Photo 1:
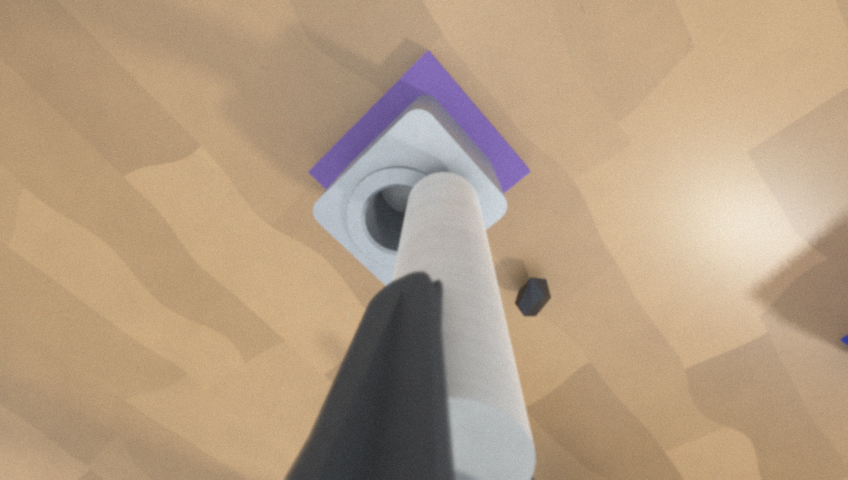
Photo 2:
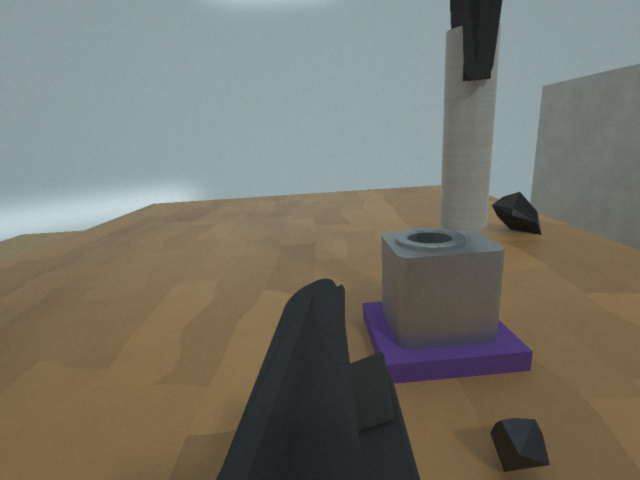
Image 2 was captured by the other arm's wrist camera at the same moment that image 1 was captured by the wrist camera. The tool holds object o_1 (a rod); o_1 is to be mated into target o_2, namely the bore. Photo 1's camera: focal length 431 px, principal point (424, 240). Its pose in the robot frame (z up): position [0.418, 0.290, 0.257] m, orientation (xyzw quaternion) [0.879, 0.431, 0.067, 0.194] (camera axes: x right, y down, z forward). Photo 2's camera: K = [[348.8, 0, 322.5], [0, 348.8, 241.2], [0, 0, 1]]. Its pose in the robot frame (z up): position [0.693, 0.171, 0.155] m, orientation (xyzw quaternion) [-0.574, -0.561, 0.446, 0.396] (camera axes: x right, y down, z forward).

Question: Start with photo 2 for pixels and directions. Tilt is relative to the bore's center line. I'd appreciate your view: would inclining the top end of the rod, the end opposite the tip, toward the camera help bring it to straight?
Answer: No
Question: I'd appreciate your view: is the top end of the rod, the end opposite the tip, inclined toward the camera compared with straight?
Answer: Yes
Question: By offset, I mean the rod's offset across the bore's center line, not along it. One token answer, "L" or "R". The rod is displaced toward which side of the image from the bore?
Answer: R
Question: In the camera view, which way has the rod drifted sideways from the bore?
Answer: To the right
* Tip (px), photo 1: (443, 206)
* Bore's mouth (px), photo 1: (398, 221)
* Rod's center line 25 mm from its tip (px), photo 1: (443, 232)
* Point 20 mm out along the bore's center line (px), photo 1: (393, 239)
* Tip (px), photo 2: (462, 225)
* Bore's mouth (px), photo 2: (429, 236)
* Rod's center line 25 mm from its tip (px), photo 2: (464, 188)
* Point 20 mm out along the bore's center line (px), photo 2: (430, 207)
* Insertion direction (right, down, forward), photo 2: [0.07, 0.96, 0.29]
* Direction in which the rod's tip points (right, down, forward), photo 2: [0.08, 0.94, 0.32]
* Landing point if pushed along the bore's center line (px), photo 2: (462, 236)
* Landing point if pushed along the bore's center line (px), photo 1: (443, 200)
